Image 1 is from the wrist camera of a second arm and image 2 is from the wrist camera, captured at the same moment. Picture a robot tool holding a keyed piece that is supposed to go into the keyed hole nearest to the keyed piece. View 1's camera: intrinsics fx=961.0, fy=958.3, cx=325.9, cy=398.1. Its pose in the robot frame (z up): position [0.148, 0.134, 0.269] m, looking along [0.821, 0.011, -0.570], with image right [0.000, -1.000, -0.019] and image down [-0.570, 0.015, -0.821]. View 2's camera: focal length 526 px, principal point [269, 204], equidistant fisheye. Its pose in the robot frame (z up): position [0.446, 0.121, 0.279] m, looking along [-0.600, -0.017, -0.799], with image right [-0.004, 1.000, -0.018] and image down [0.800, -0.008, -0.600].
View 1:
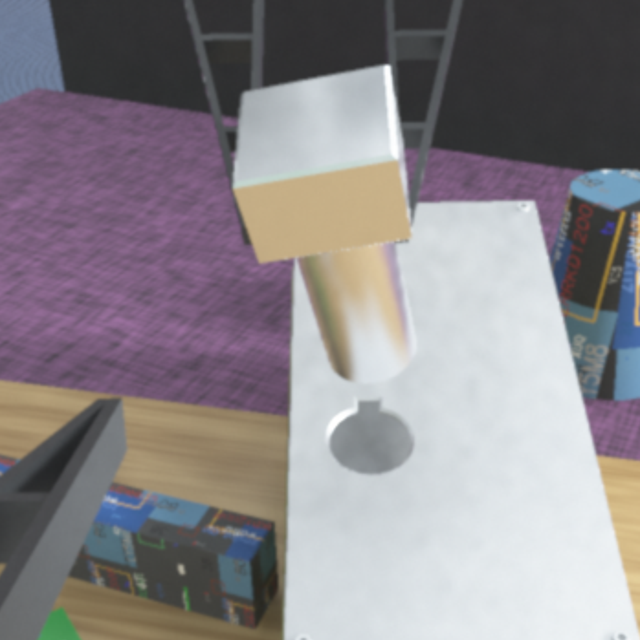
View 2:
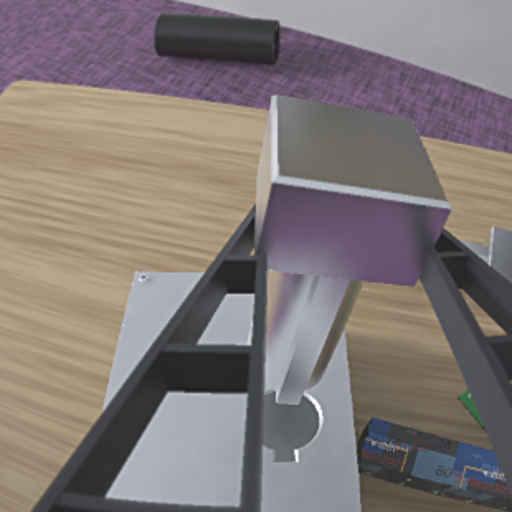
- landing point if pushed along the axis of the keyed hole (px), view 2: [284, 418]
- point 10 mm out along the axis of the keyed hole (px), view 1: [370, 419]
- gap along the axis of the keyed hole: 41.5 mm

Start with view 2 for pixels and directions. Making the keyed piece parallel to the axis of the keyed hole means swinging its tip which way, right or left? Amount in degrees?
right, 11°

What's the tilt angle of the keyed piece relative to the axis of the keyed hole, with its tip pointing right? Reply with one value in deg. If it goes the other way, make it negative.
-11
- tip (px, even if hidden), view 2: [285, 358]
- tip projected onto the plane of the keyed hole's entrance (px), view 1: [369, 439]
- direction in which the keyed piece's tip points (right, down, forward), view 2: [-0.17, 0.78, 0.60]

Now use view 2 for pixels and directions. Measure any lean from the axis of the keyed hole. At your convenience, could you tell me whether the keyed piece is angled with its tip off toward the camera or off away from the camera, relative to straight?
Toward

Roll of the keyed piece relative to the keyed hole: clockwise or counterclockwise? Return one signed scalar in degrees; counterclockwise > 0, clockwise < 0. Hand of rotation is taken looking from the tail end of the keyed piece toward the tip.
0
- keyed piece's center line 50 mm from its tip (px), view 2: [323, 244]
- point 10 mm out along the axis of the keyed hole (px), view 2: [284, 406]
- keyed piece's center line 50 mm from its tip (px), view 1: [338, 221]
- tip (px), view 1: [372, 350]
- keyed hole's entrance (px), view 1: [370, 439]

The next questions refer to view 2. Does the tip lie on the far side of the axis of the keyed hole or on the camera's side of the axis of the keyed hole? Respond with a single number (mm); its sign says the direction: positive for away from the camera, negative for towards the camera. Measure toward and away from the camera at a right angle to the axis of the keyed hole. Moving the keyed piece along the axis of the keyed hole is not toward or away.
0.0
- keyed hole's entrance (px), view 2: [284, 418]
